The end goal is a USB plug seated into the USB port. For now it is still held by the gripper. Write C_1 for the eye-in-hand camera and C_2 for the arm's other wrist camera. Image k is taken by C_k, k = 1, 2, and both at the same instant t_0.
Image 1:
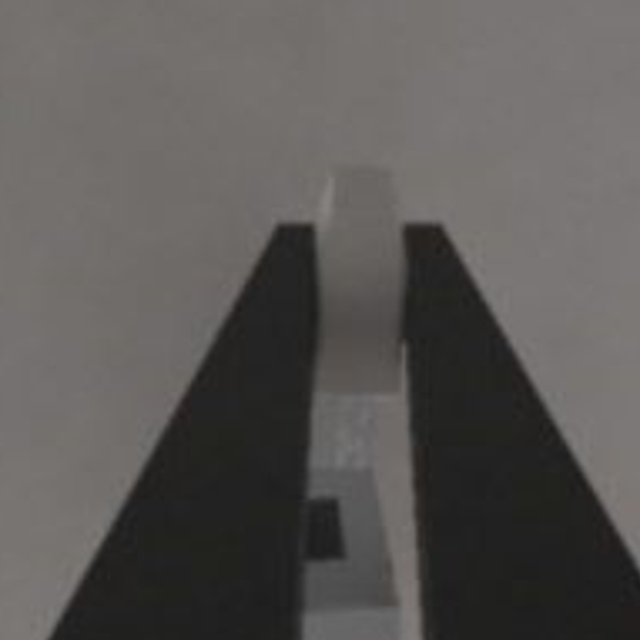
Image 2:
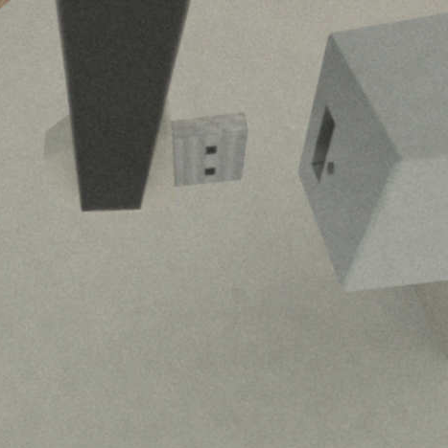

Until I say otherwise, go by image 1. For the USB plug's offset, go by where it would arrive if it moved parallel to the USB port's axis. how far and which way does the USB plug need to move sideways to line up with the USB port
4 mm left

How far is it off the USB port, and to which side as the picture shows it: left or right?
4 mm to the right

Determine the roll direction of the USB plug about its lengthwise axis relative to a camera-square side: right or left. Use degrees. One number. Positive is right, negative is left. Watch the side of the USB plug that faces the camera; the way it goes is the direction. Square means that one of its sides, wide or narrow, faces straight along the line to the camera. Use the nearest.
1

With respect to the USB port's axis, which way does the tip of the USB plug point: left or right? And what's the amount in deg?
Left, 3°

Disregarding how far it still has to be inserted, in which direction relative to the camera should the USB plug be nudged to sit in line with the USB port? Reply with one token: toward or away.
toward

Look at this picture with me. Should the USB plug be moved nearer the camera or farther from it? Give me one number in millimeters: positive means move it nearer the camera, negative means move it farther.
+2 mm

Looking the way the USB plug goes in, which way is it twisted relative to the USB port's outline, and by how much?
Clockwise, 6°

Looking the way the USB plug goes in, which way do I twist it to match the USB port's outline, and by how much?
Counterclockwise, 6°
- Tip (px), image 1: (352, 442)
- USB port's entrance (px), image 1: (323, 528)
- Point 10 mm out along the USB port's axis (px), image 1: (321, 462)
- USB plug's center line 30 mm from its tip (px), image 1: (362, 215)
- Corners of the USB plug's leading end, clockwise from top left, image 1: (334, 414), (369, 415), (371, 471), (333, 470)
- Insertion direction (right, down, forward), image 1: [0.01, 0.89, 0.45]
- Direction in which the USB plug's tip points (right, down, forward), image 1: [-0.04, 0.90, 0.44]
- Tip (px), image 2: (243, 147)
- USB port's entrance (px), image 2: (322, 145)
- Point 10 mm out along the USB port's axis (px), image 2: (258, 155)
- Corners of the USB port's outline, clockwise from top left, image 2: (326, 104), (335, 124), (319, 184), (311, 164)
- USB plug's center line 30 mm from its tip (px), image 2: (71, 167)
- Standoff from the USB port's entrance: 12 mm
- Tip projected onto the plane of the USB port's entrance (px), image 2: (313, 136)
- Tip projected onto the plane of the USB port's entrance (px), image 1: (353, 518)
